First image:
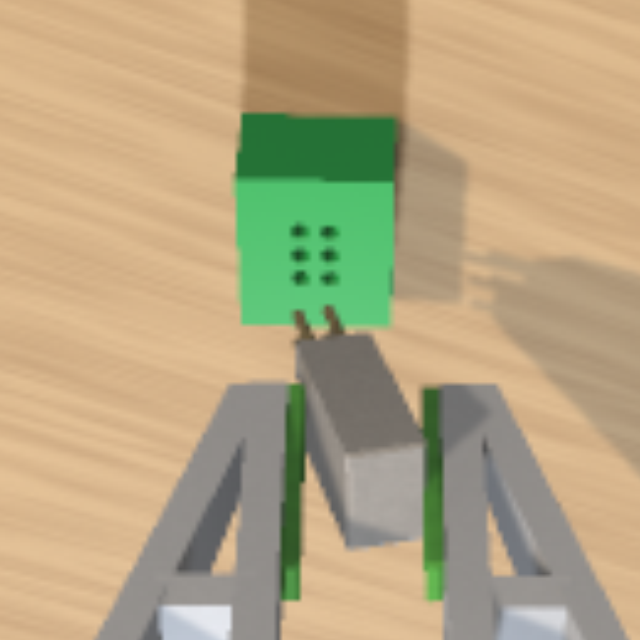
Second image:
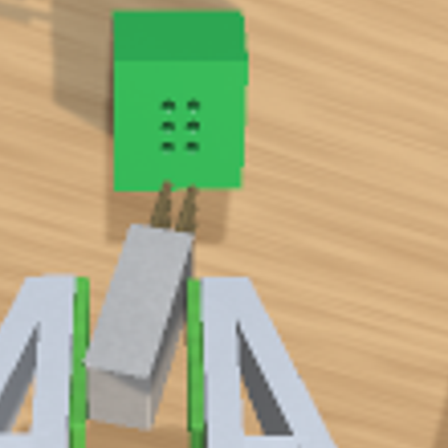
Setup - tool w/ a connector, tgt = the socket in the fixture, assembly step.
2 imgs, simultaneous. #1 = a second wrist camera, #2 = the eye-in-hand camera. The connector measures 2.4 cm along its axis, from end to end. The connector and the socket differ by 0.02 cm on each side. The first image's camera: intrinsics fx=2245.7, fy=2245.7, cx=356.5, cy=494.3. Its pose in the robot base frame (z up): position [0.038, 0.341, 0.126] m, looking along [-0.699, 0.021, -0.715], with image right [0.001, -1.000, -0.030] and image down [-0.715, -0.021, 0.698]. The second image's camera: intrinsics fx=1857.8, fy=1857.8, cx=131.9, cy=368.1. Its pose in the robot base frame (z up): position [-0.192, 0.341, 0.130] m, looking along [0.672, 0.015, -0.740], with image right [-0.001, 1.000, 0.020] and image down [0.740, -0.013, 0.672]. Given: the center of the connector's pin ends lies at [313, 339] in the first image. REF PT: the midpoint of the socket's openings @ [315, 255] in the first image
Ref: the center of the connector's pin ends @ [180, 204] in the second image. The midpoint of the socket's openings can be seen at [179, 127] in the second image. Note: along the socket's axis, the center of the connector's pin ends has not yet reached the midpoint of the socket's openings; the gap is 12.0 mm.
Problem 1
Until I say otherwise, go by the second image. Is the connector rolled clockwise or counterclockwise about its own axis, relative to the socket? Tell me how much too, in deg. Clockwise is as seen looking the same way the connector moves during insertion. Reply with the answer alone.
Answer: 0°

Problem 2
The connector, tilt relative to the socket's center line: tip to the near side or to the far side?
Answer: near side

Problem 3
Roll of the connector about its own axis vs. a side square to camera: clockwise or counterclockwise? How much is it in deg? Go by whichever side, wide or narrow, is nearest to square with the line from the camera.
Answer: counterclockwise, 12°

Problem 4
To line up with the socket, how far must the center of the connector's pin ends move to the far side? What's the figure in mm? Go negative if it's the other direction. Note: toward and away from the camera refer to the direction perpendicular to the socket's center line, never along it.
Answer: -0.7

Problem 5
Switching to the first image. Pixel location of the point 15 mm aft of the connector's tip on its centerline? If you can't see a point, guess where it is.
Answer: [357, 433]

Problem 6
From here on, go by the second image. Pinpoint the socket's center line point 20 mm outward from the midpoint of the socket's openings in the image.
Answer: [188, 249]

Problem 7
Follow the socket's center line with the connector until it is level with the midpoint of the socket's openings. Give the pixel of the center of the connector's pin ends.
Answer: [175, 133]

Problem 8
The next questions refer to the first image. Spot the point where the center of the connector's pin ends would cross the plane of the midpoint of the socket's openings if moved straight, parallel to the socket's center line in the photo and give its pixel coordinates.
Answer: [319, 249]
